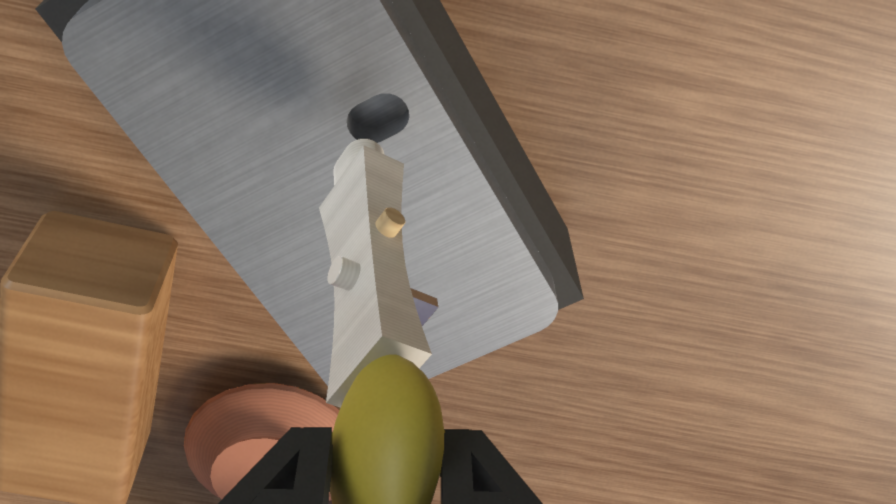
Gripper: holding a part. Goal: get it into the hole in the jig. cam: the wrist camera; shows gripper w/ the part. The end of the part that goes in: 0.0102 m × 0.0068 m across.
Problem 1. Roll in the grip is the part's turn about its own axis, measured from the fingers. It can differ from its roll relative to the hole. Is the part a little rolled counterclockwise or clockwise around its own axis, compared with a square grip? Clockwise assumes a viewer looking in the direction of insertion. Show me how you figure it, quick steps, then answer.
Across its tip, its midline runs from [341, 153] to [375, 169]
Square in the fingers, that would run from [339, 162] to [378, 160]
So it's rolled about 32° clockwise
Answer: Clockwise
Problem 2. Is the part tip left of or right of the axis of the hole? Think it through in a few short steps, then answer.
Tip at [358, 161], hole at [377, 118]
Gap along the axis ≈ 12.2 mm
Pushed straight in, it lands at [362, 129]
Its miss has a component of 14.0 px left
Scale that way ≈ 5.63 px/mm
Offset = 14.0 / 5.63 = 2.5 mm
Answer: Left
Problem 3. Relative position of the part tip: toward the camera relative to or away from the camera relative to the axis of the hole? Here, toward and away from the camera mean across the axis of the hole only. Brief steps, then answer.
Tip at [358, 161], hole at [377, 118]
Gap along the axis ≈ 12.2 mm
Pushed straight in, it lands at [362, 129]
Its miss has a component of 12.4 px away from the camera
Scale that way ≈ 5.08 px/mm
Offset = 12.4 / 5.08 = 2.4 mm
Answer: Away
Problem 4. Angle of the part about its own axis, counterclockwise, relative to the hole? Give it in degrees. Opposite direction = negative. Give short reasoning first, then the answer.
Across its tip, its midline runs from [341, 153] to [375, 169]
Matched to the hole, that would run from [348, 148] to [368, 174]
So it's rolled about 28° counterclockwise
Answer: 28
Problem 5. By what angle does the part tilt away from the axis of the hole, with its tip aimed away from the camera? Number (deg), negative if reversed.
-8
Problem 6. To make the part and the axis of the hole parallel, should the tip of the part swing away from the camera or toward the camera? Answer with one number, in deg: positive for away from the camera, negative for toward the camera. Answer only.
8
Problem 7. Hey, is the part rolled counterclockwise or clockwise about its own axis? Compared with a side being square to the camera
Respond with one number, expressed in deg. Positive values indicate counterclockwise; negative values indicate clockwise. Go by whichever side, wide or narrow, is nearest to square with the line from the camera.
-35
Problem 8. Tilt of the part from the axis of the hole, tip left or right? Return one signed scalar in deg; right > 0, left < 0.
-7
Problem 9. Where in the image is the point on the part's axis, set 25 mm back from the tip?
[367, 260]
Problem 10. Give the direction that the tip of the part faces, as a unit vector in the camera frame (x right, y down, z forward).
[-0.12, -0.66, 0.74]
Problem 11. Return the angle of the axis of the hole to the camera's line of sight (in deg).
25°
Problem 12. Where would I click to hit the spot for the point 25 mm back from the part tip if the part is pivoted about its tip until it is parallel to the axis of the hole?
[349, 240]
